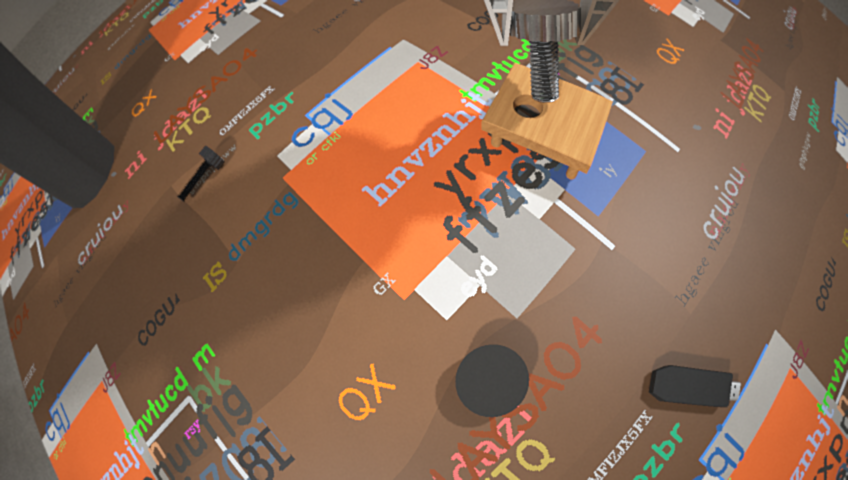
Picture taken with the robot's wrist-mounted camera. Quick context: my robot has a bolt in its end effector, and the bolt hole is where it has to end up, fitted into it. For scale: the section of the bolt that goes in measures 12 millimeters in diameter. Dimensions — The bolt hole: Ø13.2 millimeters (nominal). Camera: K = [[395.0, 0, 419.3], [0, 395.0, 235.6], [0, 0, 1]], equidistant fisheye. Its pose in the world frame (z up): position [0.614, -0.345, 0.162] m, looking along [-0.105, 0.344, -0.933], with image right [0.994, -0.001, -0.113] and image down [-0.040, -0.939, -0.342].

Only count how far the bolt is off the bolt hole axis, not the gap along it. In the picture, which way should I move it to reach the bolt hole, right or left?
left
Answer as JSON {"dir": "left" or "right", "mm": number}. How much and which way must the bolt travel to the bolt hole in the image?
{"dir": "left", "mm": 6.2}
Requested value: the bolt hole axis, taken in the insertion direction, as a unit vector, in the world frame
[0.00, 0.00, -1.00]
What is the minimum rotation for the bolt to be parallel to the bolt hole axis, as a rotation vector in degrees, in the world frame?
[23, 4, 0]
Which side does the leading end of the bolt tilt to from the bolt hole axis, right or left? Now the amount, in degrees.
right, 11°
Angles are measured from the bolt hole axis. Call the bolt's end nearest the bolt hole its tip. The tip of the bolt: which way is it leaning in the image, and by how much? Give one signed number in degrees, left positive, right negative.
-11°
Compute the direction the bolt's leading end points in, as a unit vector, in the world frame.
[0.08, -0.39, -0.92]
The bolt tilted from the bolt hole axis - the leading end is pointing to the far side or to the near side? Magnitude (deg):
near side, 20°
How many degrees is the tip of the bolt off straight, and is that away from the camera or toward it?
20°, toward the camera
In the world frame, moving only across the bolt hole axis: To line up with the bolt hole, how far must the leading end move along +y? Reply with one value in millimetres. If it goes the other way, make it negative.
-0.6
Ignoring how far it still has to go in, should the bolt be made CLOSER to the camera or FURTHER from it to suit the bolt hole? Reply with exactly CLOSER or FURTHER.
CLOSER
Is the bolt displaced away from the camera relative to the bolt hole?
Yes
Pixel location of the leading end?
[544, 96]
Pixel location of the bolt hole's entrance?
[528, 106]
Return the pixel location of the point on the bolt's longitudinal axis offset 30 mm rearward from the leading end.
[543, 29]
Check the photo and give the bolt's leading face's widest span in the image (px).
27 px
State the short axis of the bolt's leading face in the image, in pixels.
13 px
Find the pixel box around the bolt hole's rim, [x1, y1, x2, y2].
[512, 94, 543, 118]
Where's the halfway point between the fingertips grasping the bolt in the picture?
[541, 40]
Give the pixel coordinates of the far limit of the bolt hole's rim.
[530, 95]
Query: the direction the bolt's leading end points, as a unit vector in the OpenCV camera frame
[0.18, 0.67, 0.72]
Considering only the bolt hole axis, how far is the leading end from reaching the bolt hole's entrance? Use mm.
5.4 mm
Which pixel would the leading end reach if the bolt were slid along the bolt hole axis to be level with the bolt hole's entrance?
[543, 104]
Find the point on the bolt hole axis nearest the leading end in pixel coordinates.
[529, 98]
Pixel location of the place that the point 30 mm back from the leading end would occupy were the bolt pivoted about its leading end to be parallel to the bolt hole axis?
[556, 44]
